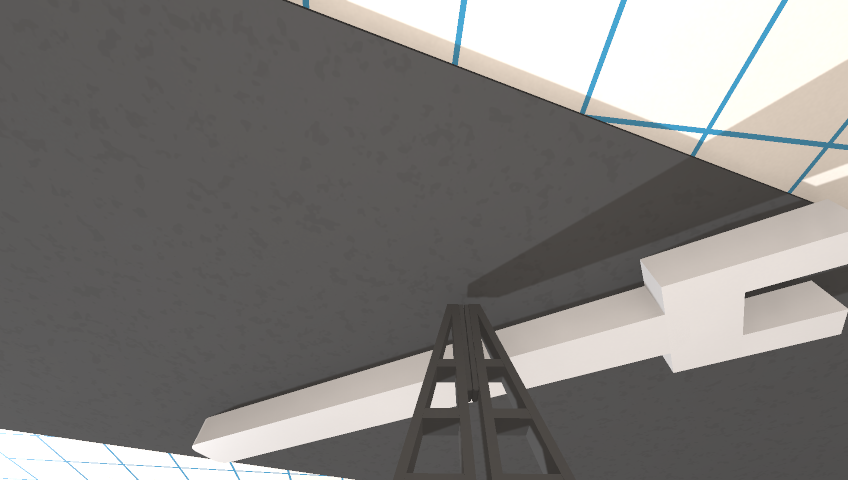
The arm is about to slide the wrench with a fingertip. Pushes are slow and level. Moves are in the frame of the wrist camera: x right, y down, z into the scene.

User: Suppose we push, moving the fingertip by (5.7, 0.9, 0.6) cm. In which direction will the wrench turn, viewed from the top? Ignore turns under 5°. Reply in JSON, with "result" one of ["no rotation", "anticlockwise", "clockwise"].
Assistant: {"result": "clockwise"}
